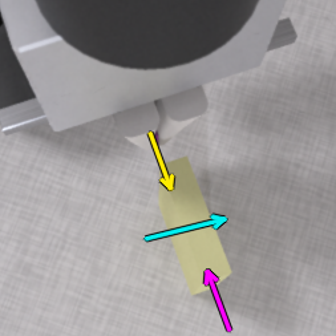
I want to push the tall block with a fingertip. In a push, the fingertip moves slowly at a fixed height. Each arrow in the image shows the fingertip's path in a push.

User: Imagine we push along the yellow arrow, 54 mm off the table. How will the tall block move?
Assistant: It slides along with almost no turn.
